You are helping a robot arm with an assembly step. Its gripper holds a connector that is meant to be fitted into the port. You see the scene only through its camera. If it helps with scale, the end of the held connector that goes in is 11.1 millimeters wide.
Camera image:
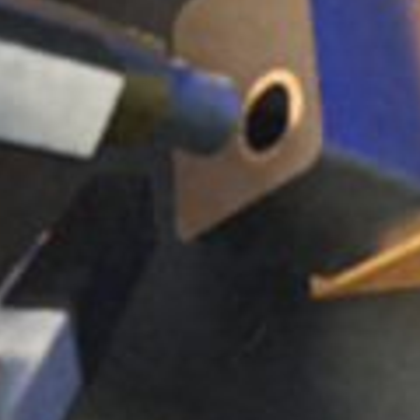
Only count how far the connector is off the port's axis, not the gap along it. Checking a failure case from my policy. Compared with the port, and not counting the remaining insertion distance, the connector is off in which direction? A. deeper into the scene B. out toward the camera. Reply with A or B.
B
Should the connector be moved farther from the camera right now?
Yes
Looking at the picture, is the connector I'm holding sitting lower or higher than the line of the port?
lower
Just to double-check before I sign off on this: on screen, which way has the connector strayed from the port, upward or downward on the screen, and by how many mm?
Downward, 2.9 mm
